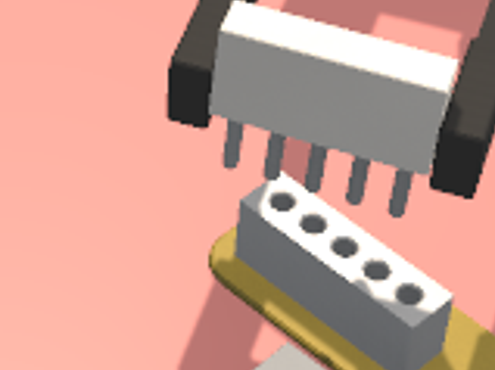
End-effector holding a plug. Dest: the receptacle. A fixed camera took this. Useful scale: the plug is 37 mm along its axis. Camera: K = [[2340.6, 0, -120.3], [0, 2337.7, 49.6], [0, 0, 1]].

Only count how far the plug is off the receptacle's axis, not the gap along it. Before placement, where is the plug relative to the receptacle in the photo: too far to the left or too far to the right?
It's too far to the left.
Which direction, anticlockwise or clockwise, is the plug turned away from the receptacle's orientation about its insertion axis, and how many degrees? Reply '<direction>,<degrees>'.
anticlockwise,26
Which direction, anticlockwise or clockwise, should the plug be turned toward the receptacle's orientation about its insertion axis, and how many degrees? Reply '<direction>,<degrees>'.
clockwise,26
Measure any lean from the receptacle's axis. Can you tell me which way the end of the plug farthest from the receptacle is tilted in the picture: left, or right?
Right
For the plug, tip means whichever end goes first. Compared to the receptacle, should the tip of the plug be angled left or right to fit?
Right.
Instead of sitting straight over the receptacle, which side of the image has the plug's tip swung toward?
Left
